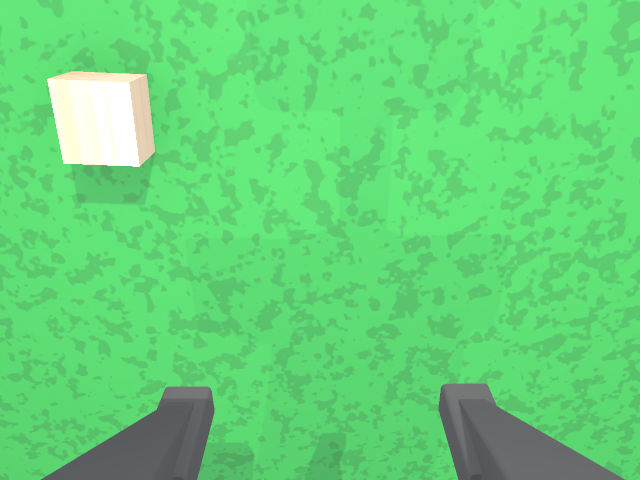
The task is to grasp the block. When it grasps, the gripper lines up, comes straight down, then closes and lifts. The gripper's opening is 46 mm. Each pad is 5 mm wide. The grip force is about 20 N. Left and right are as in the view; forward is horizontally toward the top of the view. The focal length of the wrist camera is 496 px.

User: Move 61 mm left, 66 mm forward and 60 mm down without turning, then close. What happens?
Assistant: The fingers miss it, and close on air.

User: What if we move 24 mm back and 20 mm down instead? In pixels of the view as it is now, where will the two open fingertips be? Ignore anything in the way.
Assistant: (236, 411) and (413, 410)

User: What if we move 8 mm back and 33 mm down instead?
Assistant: (240, 333) and (410, 331)

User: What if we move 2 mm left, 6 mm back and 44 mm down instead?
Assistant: (236, 302) and (396, 300)
